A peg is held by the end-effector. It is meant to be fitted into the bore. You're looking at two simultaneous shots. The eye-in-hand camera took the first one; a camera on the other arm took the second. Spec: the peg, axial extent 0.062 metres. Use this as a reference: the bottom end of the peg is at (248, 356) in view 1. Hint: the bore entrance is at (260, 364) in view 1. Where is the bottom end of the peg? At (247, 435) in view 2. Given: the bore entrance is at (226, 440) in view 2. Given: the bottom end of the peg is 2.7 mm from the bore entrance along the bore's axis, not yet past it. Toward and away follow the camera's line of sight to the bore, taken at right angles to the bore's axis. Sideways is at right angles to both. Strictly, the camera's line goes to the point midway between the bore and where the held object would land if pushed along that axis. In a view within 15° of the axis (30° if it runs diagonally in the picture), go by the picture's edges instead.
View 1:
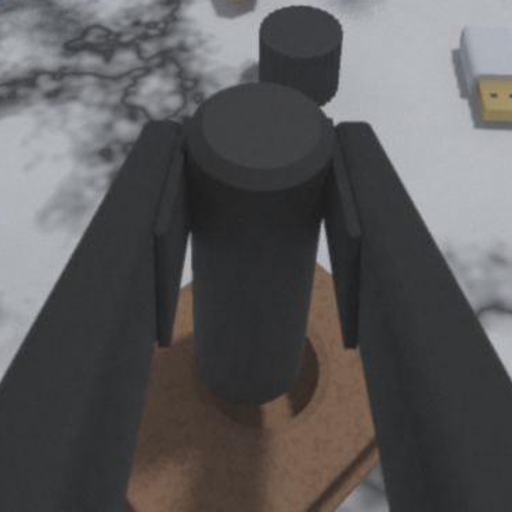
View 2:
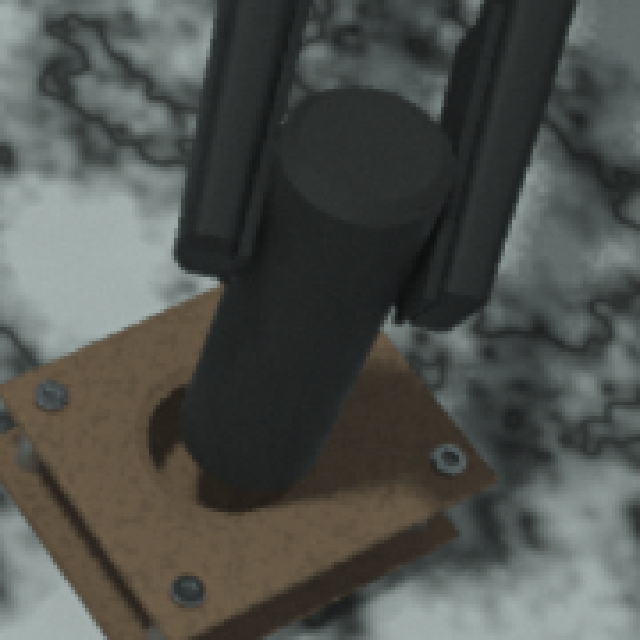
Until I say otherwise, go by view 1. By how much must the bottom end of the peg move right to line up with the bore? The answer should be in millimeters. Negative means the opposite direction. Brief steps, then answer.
Tip at (248, 356), bore at (260, 364)
Gap along the axis ≈ 2.7 mm
Pushed straight in, it lands at (248, 363)
Its miss has a component of 12.4 px left
Scale that way ≈ 5.31 px/mm
Offset = 12.4 / 5.31 = 2.3 mm
Answer: 2.3
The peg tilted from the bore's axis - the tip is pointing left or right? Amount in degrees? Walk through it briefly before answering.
Tip at (248, 356)
50 mm back along its center line: (257, 181)
If it were straight, that would be at (246, 181)
The difference has a component of 11.6 px right
At about 6.83 px/mm, that's 11.6 / 6.83 = 1.7 mm
Its top leans asin(1.7 / 50) = 2° that way, so its tip points left
Answer: left, 2 deg
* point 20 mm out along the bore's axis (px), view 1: (261, 305)
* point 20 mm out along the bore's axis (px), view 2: (264, 362)
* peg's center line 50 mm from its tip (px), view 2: (342, 212)
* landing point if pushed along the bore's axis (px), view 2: (242, 445)
